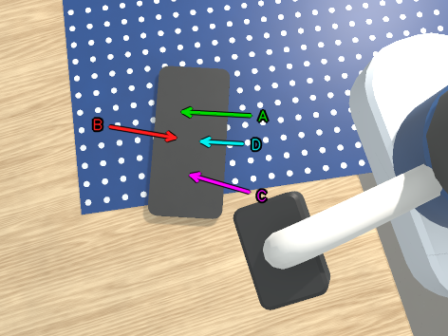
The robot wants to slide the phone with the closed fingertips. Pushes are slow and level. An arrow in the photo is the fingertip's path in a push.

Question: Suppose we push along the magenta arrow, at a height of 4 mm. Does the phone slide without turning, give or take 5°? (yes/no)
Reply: no
